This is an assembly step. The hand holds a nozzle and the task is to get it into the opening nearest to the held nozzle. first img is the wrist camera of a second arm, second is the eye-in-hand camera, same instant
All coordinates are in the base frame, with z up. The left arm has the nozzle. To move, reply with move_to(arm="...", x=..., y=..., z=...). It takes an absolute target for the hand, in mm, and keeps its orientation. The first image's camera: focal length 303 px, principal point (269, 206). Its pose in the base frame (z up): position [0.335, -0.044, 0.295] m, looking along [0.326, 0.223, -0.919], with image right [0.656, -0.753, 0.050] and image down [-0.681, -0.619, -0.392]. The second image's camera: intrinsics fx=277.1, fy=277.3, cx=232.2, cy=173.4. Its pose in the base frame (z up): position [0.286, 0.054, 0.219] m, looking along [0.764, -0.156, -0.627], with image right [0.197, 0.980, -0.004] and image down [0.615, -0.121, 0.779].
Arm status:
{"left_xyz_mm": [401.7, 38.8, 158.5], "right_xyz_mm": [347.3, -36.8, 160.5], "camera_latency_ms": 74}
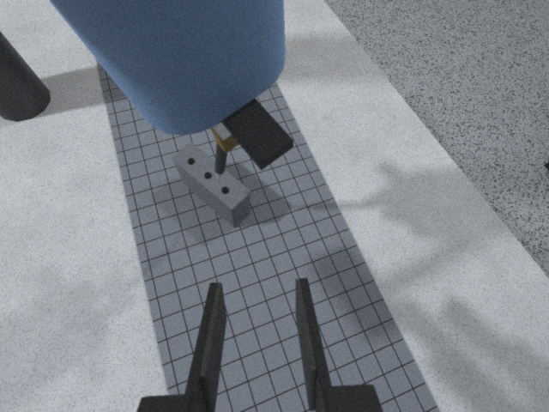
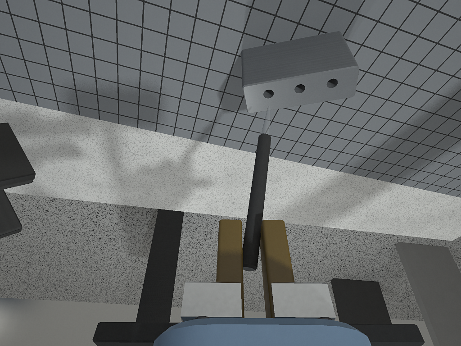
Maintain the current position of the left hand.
move_to(arm="left", x=401.7, y=38.8, z=158.5)
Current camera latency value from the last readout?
74 ms
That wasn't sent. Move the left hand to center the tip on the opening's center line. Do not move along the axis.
move_to(arm="left", x=408.4, y=39.8, z=158.5)
